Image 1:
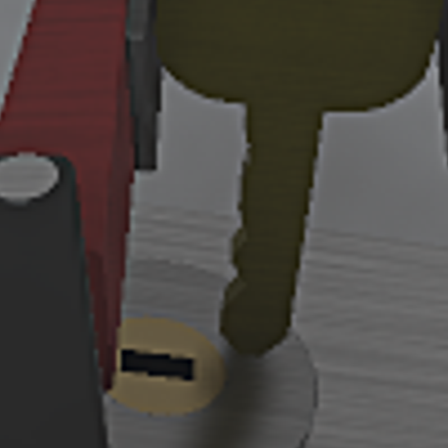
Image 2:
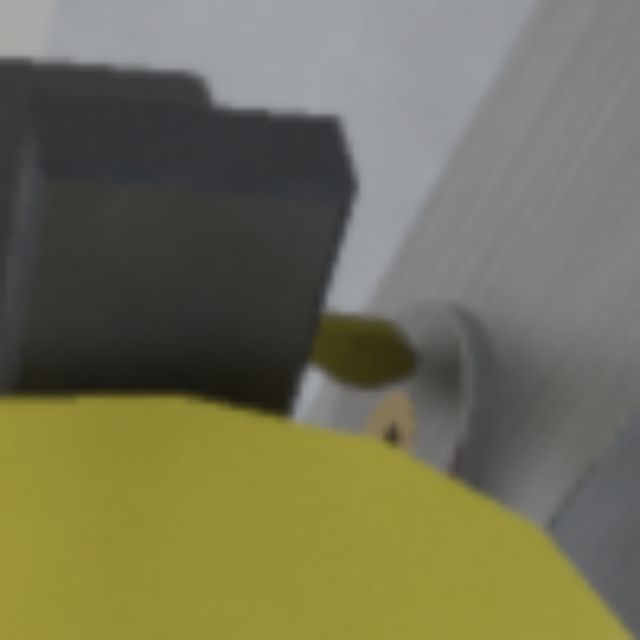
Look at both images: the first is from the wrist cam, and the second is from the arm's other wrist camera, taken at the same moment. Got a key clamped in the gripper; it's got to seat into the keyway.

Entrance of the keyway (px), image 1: x=157, y=365
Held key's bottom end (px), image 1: x=250, y=346
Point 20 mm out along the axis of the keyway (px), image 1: x=194, y=192
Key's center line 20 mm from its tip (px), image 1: x=272, y=186
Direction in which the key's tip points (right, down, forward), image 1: [-0.04, 0.69, 0.72]
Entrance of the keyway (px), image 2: x=381, y=457
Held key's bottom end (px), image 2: x=413, y=360
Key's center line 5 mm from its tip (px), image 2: x=359, y=353
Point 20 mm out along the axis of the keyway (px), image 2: x=169, y=402
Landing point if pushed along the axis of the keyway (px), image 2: x=416, y=361
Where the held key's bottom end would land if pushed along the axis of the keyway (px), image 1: x=249, y=348
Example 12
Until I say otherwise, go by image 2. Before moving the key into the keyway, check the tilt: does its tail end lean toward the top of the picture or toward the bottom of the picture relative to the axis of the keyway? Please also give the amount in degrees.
7° down
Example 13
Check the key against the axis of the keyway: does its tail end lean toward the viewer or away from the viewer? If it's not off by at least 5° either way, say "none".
none
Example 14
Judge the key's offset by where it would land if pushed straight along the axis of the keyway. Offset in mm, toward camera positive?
1.3 mm
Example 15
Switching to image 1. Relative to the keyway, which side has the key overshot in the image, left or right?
Right
